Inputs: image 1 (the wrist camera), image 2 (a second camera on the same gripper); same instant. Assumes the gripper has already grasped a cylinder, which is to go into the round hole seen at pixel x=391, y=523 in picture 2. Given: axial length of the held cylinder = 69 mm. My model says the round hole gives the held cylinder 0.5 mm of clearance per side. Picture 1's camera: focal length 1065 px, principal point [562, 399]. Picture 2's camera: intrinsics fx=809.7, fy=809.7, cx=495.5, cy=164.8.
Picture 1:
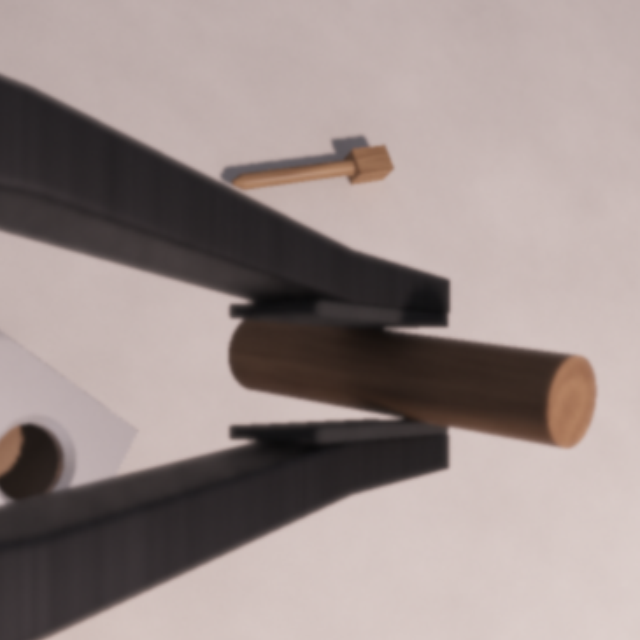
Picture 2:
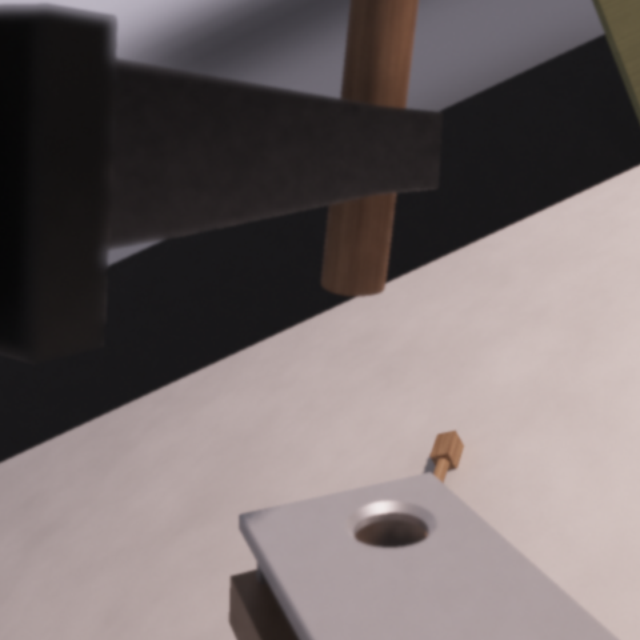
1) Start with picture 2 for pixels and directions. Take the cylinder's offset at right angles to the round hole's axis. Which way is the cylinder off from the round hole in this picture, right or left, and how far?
Left, 10.4 mm
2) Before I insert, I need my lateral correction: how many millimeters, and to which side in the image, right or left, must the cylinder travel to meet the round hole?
10.4 mm, right
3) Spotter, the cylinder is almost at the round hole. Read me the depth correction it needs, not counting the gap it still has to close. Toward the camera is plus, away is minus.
+23.4 mm
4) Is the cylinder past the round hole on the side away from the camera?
Yes
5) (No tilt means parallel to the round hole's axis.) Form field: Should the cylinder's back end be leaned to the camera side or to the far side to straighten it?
The back end should be leaned 6° to the far side.
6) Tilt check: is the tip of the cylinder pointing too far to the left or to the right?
left
